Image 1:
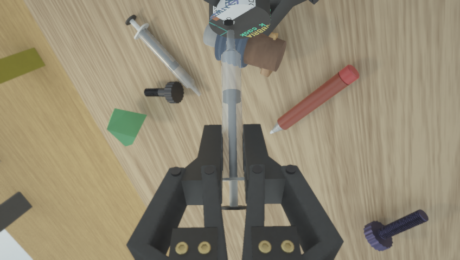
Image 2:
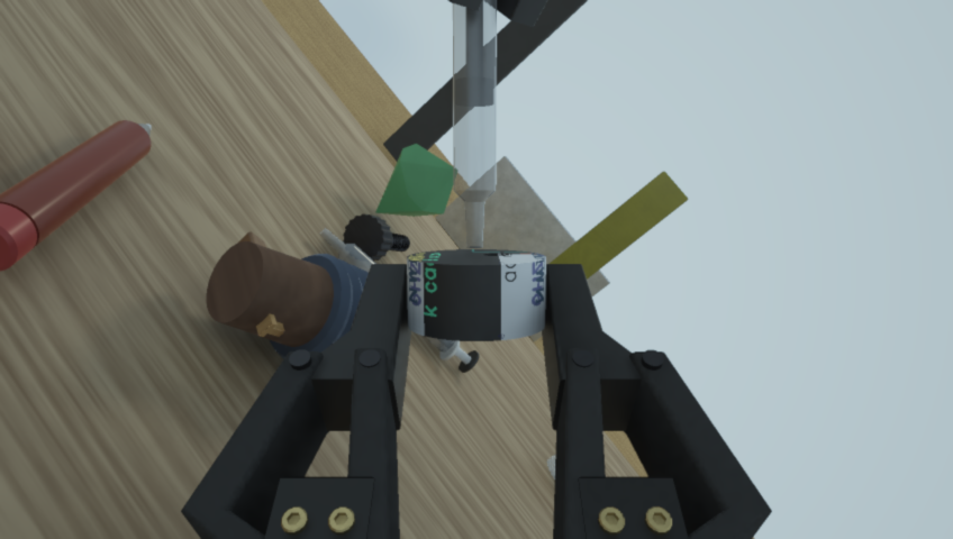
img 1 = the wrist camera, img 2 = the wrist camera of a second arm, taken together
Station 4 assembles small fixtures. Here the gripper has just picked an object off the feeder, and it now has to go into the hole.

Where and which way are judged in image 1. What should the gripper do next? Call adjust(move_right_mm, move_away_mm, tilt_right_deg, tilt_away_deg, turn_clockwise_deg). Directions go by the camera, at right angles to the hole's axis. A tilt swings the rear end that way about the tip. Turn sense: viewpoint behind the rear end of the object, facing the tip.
adjust(-0.9, -7.3, 0, 0, 0)
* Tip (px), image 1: [230, 31]
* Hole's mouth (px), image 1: [228, 22]
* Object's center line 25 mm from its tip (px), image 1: [231, 70]
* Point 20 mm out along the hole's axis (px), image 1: [229, 54]
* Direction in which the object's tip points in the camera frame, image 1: [-0.02, -0.98, 0.19]
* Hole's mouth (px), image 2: [496, 254]
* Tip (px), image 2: [474, 247]
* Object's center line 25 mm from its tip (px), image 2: [474, 154]
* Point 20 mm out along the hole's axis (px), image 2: [496, 178]
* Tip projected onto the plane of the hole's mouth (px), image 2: [474, 252]
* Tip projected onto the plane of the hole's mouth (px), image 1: [230, 29]
